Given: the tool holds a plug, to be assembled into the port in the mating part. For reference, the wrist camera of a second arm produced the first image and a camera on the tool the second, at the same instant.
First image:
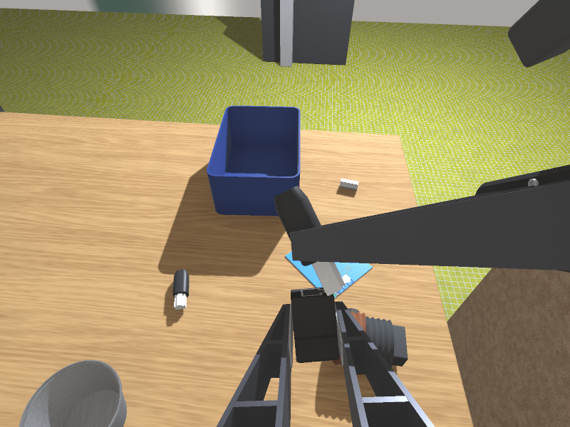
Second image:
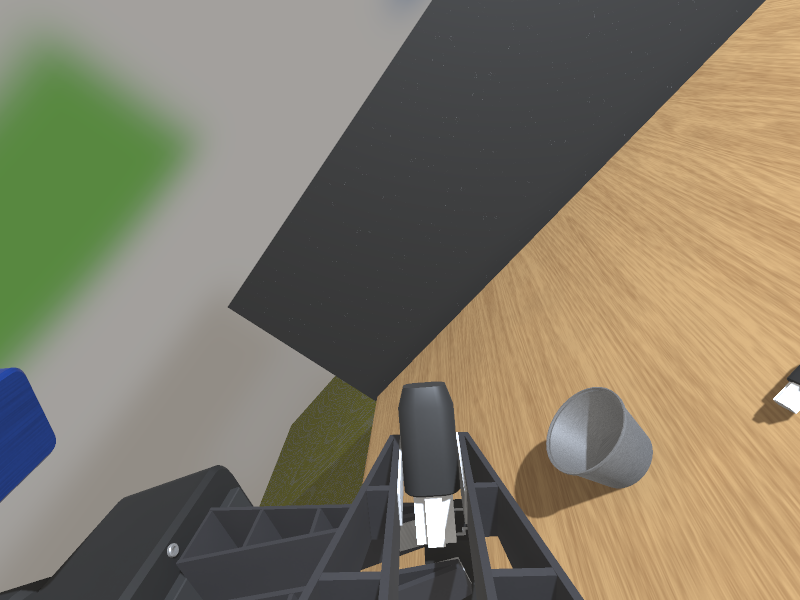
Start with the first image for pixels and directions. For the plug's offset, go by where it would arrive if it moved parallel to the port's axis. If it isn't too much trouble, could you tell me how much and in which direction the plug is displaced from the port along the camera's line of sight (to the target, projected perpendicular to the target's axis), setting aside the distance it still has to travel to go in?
5 mm toward the camera

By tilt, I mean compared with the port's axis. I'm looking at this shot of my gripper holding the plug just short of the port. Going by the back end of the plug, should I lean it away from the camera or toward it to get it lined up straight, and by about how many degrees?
Away from the camera, 4°

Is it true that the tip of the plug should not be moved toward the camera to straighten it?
No

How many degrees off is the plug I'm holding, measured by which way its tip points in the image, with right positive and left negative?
20°

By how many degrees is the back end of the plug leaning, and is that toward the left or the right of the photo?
20°, toward the left.
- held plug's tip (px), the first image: [332, 289]
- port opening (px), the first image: [310, 292]
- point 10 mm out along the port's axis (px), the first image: [308, 269]
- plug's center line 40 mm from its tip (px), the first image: [292, 205]
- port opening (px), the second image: [452, 518]
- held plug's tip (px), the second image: [436, 538]
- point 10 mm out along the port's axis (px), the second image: [451, 493]
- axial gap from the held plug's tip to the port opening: 1 mm
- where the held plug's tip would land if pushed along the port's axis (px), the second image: [436, 542]
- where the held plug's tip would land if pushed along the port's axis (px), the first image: [333, 293]

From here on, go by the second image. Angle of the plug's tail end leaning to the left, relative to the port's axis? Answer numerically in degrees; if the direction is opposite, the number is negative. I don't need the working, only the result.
2

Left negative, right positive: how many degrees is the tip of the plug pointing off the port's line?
2°
